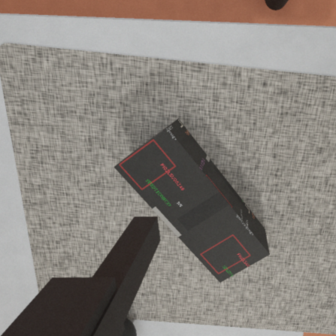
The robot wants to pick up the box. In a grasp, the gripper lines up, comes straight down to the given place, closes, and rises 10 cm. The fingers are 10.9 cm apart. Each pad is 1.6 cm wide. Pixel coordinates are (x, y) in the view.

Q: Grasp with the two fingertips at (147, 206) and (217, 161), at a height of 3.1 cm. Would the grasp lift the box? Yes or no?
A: Yes
